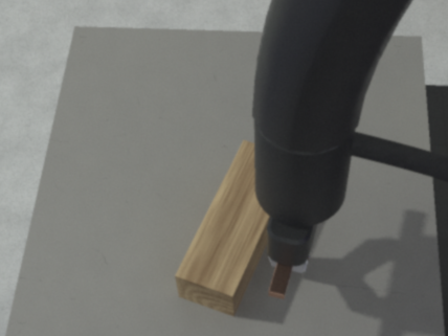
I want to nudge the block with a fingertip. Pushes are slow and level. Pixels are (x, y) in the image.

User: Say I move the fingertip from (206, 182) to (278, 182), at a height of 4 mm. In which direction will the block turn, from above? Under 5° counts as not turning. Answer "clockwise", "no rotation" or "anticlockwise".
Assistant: clockwise
